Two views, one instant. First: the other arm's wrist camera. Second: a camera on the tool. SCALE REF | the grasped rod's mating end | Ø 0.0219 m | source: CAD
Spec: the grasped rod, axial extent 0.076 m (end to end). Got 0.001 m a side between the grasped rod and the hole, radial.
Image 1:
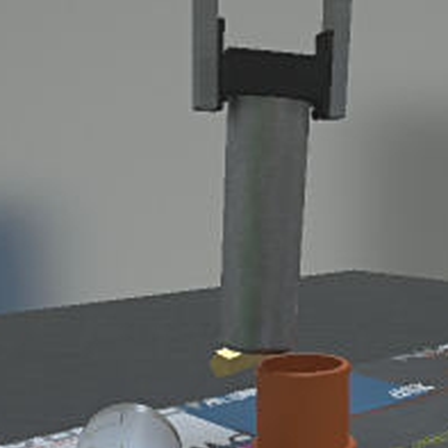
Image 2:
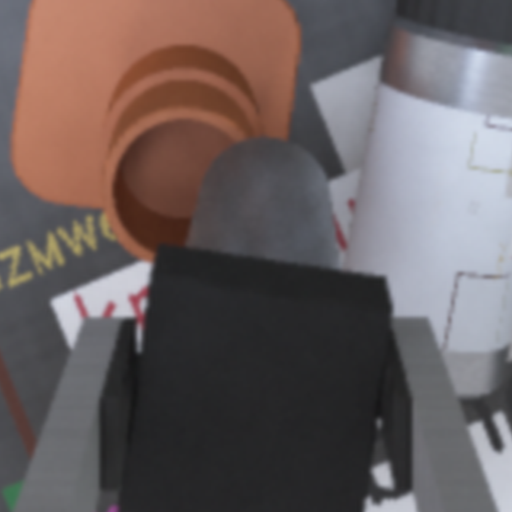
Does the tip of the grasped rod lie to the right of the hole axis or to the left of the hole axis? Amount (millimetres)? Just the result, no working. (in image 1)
Left, 13.1 mm
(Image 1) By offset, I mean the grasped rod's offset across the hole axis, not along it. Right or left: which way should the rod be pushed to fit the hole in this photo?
It should be pushed to the right.
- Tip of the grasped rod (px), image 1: (256, 349)
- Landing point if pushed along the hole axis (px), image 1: (257, 366)
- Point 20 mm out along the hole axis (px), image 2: (183, 225)
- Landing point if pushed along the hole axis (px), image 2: (263, 190)
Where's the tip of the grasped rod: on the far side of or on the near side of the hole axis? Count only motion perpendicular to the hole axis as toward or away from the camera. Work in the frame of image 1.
Near side
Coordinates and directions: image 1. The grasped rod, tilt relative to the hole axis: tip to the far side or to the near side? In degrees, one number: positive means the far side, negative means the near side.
-2
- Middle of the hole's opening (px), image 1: (302, 363)
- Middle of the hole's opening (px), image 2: (183, 188)
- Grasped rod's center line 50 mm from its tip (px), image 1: (265, 165)
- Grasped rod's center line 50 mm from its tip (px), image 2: (259, 316)
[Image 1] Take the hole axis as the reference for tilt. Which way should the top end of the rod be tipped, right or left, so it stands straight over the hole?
It should be tipped left.
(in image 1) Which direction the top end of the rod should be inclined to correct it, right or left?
It should be inclined to the left.
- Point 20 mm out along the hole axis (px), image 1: (301, 294)
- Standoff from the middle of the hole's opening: 5.2 mm
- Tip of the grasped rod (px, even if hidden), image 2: (265, 199)
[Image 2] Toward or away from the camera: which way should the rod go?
Toward the camera
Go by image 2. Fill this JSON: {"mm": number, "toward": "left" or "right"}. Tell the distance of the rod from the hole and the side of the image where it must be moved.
{"mm": 13.4, "toward": "left"}
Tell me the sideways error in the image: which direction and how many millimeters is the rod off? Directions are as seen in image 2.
Right, 13.4 mm
